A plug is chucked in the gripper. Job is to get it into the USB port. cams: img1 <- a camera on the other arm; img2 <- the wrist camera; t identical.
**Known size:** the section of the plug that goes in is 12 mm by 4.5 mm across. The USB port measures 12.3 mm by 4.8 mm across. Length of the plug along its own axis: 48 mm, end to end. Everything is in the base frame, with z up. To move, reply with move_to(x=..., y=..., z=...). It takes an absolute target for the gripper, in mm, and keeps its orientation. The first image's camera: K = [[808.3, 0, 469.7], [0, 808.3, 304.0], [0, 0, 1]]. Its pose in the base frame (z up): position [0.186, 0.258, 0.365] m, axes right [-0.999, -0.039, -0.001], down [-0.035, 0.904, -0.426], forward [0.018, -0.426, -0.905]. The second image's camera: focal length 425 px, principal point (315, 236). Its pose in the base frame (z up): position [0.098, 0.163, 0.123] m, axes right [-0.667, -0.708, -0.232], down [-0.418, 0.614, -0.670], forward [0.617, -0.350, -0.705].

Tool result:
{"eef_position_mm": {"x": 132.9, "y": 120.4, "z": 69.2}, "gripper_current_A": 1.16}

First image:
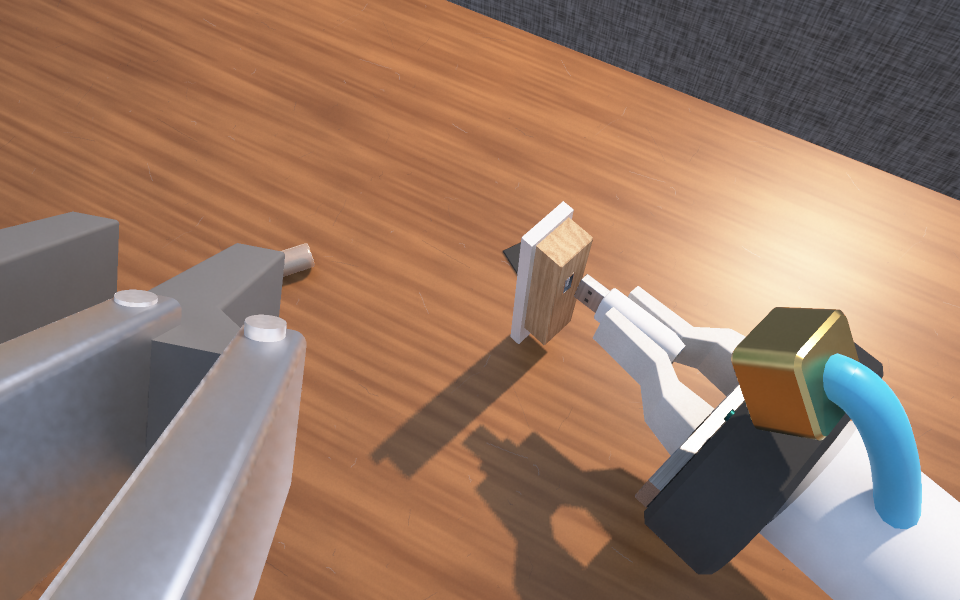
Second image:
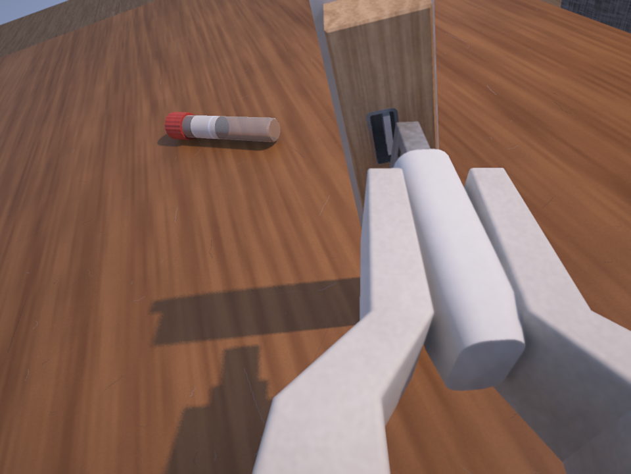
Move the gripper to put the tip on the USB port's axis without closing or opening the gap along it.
move_to(x=135.0, y=122.7, z=69.5)

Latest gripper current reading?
1.16 A

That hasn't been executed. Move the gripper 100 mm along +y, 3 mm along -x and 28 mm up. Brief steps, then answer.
Now at {"x": 132.9, "y": 120.4, "z": 69.2}
Move by {"x": -3.0, "y": 100.0, "z": 28.0}
x: 132.9 - 3.0 = 129.9
y: 120.4 + 100.0 = 220.4
z: 69.2 + 28.0 = 97.2
=> move_to(x=129.9, y=220.4, z=97.2)
